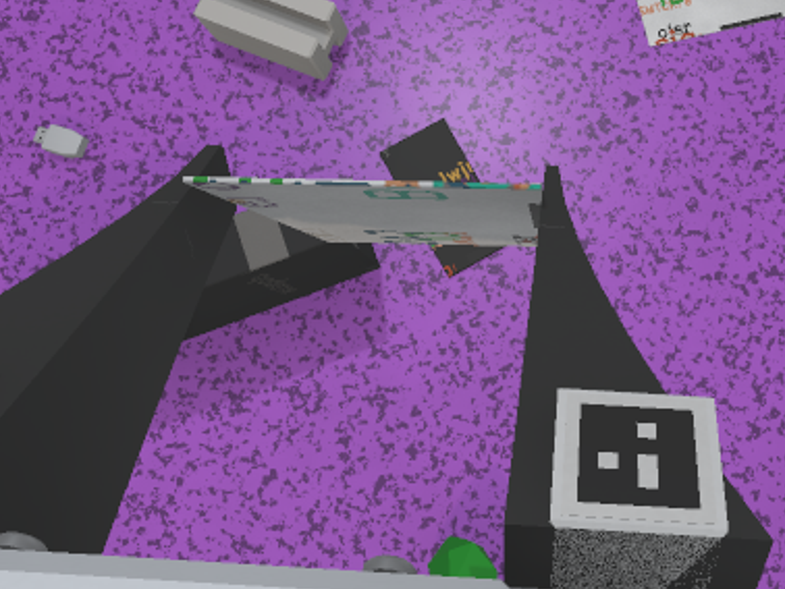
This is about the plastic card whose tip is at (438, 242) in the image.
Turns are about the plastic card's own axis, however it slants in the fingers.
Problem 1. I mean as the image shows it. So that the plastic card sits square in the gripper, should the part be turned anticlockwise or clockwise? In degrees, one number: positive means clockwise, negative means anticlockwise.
2.3
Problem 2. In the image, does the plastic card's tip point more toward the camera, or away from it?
Away
